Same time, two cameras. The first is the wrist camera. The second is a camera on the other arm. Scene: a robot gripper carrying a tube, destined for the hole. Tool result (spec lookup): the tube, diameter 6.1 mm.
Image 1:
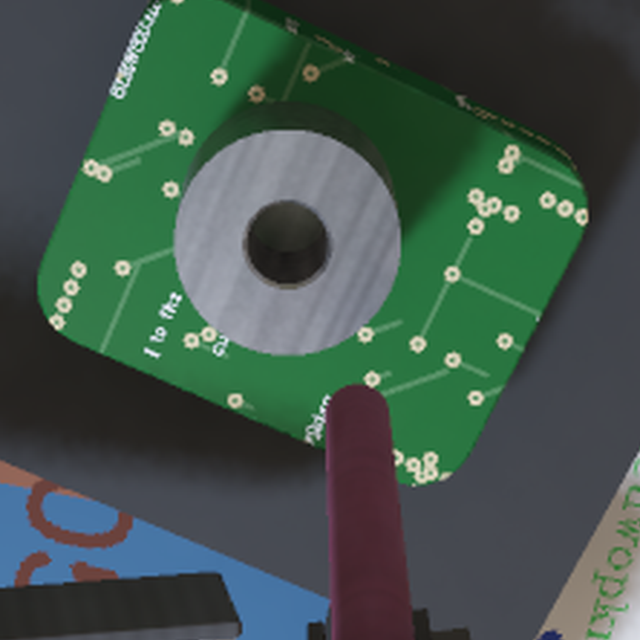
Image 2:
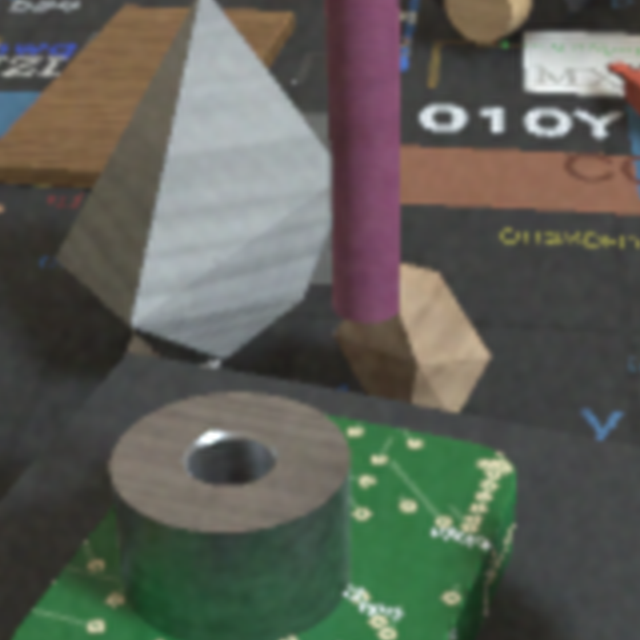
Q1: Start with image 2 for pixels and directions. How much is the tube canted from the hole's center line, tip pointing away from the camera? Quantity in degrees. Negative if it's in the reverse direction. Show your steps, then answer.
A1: If it were straight, the tube would be seen about 60° from end-on
It's seen about 60° from end-on
Its tail end leans 60 - 60 = 0°
So: 0
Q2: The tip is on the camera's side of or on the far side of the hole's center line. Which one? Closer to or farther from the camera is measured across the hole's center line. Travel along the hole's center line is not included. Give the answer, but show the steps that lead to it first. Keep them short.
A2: Image 2: tip at x=366, y=305, hole at x=230, y=458
Image 1: tip at x=357, y=415, hole at x=287, y=245
Let g be the gap along the axis, d the offset away from image 2's camera, and s the offset to the right in image 2
s ≈ 12.8 mm
In image 2 it looks 13.0 mm out along the axis: 0.82 g + 0.58 d - 0.03 s = 13.0
In image 1 it looks 6.9 mm across the axis (right is positive): 1.0 d - 0.03 s = 6.9
Solving: g = 11.2 mm, d = 7.3 mm
So: Far side
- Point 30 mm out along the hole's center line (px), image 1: x=285, y=337
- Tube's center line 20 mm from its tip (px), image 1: x=362, y=491
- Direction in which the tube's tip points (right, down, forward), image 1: [0.00, -0.45, 0.89]
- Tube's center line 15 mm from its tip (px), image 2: x=364, y=154
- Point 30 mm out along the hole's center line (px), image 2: x=211, y=155
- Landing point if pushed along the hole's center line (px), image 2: x=367, y=409
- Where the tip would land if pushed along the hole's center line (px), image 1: x=354, y=377
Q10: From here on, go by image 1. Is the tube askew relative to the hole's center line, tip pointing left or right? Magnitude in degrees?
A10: 0°
